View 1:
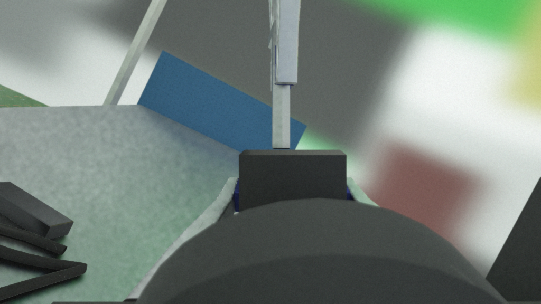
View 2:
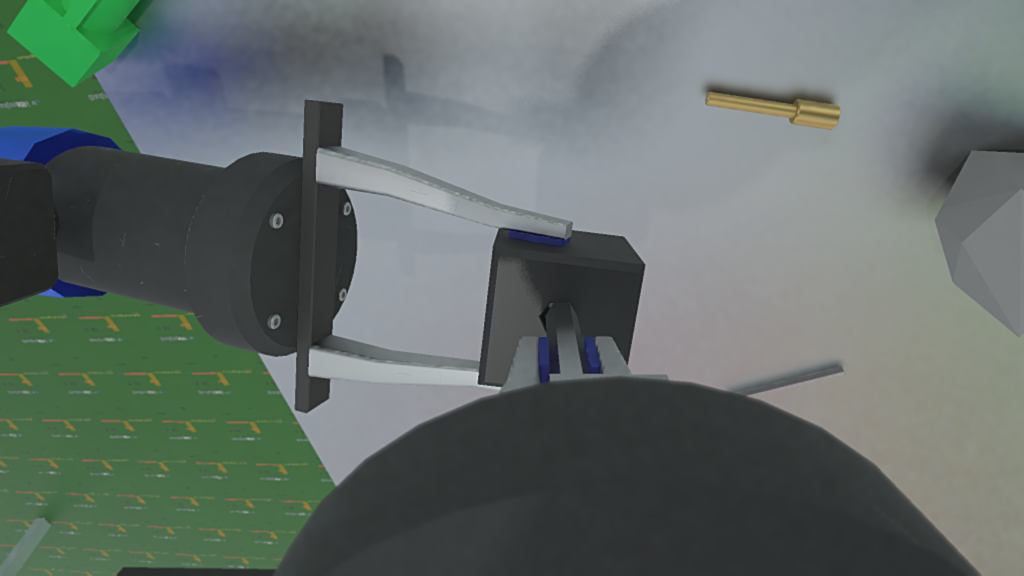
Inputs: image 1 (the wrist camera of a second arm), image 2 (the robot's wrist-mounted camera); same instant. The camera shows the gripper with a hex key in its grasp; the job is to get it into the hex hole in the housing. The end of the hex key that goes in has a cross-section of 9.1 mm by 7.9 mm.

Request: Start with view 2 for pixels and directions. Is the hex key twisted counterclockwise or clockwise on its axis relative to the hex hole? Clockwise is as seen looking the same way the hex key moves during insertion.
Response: Counterclockwise
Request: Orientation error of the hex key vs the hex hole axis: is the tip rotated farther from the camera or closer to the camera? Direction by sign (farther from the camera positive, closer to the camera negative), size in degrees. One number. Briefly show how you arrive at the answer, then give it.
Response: If it were straight, the hex key would be seen about 17° from end-on
It's seen about 17° from end-on
Its back end leans 17 - 17 = 0°
So: 0
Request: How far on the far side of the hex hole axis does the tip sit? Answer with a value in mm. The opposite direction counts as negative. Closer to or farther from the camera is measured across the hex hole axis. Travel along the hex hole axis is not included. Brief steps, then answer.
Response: View 2: tip at [561, 315], hex hole at [557, 318]
View 1: tip at [280, 149], hex hole at [283, 150]
Let g be the gap along the axis, d the offset away from view 2's camera, and s the offset to the right in view 2
s ≈ 1.3 mm
In view 2 it looks -0.8 mm out along the axis: 0.3 g + 0.95 d - 0.01 s = -0.8
In view 1 it looks 0.5 mm out along the axis: 1.0 g - 0.01 s = 0.5
Solving: g = 0.5 mm, d = -1.0 mm
So: -1.0
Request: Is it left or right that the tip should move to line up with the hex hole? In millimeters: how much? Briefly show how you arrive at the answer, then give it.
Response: Tip at [561, 315], hex hole at [557, 318]
Gap along the axis ≈ 0.5 mm
Pushed straight in, it lands at [561, 314]
Its miss has a component of 4.6 px right
Scale that way ≈ 3.43 px/mm
Offset = 4.6 / 3.43 = 1.3 mm
So: Left, 1.3 mm
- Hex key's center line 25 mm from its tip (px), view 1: [280, 95]
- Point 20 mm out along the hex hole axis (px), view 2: [559, 341]
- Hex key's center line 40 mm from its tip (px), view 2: [568, 367]
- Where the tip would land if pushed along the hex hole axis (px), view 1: [280, 150]
